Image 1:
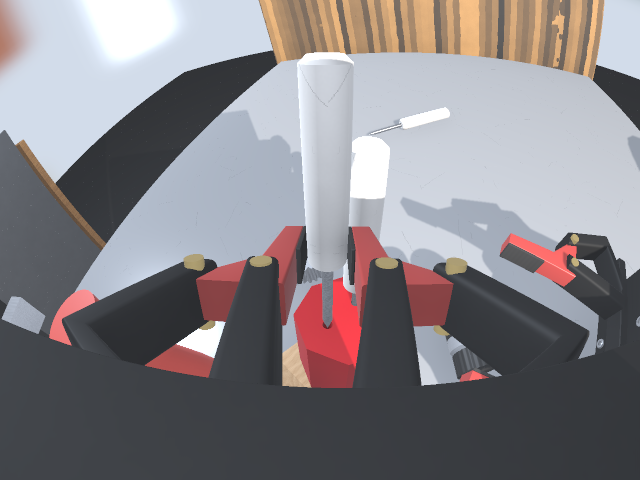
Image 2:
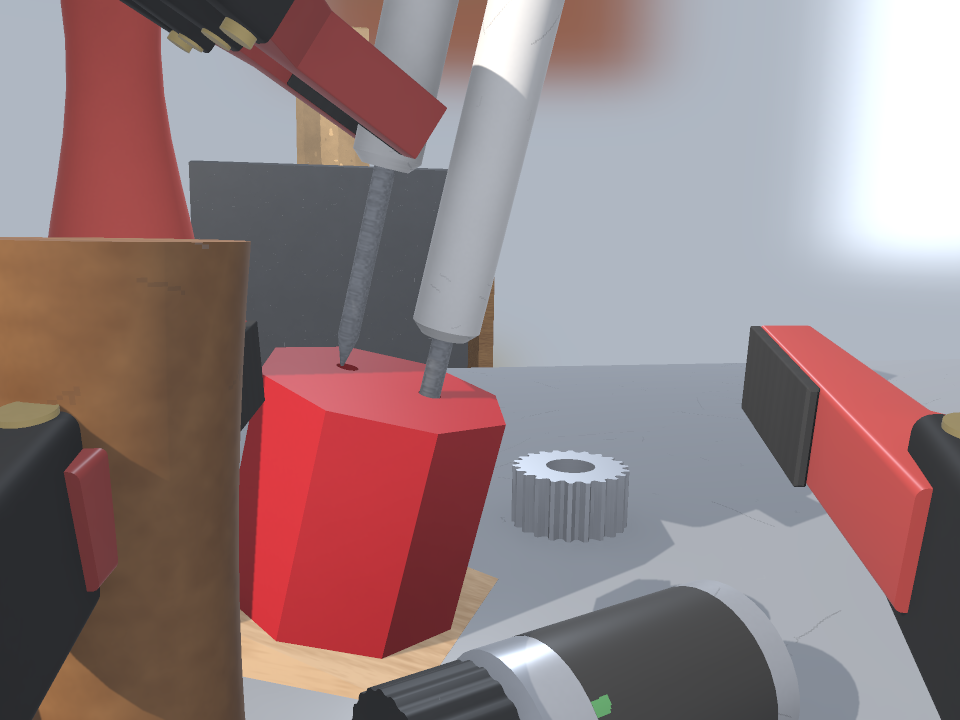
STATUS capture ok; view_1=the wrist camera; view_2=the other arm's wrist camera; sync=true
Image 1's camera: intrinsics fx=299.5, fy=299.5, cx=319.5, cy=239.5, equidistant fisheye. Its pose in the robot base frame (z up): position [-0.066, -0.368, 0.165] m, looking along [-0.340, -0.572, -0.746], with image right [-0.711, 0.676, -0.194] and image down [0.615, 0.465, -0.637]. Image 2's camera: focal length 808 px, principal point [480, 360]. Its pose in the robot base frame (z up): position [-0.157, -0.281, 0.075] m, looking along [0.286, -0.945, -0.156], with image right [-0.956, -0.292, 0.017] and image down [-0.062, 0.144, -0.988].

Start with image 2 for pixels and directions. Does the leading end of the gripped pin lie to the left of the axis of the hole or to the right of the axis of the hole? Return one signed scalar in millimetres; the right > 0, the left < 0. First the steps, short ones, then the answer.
Leading end at [341, 365], hole at [347, 366]
Gap along the axis ≈ 0.1 mm
Pushed straight in, it lands at [341, 366]
Its miss has a component of 5.7 px to the left
Scale that way ≈ 5.26 px/mm
Offset = 5.7 / 5.26 = 1.1 mm
Final answer: -1.1
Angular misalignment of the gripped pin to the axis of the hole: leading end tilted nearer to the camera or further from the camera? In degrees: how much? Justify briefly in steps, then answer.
If it were straight, the gripped pin would be seen about 75° from end-on
It's seen about 75° from end-on
Its tail end leans 75 - 75 = 0°
Final answer: 0 degrees
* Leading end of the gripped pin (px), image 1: [327, 326]
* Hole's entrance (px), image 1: [327, 324]
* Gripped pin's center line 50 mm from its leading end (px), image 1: [327, 234]
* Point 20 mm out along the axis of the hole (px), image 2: [369, 266]
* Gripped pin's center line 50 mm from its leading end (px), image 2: [399, 101]
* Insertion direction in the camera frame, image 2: [-0.24, 0.94, 0.22]
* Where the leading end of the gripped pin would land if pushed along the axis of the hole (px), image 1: [327, 326]
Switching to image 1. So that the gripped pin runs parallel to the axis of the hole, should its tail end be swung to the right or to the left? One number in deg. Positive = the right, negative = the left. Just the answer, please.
0
